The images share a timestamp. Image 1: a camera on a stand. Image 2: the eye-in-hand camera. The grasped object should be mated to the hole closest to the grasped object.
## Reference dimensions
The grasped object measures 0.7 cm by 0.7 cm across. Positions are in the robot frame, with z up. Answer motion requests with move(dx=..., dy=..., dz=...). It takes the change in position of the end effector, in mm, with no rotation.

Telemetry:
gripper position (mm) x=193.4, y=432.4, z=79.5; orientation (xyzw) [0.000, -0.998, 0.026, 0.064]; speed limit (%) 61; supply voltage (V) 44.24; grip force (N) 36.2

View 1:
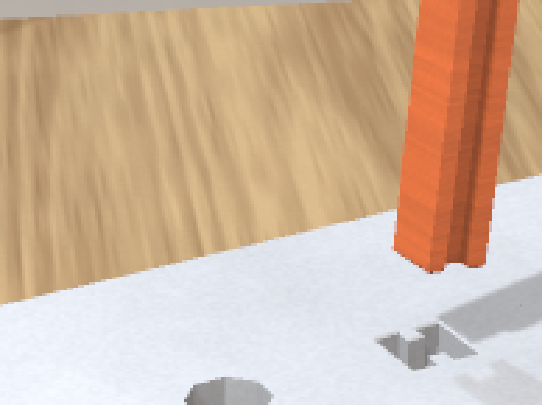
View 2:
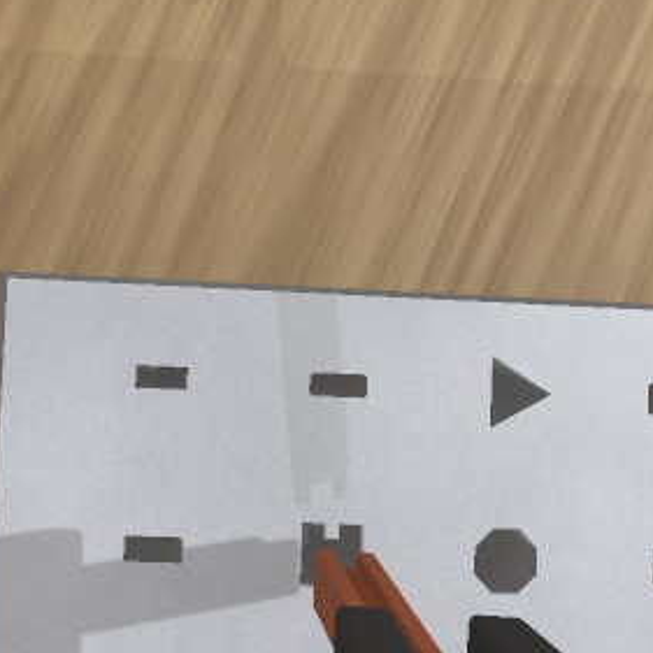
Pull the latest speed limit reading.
61%
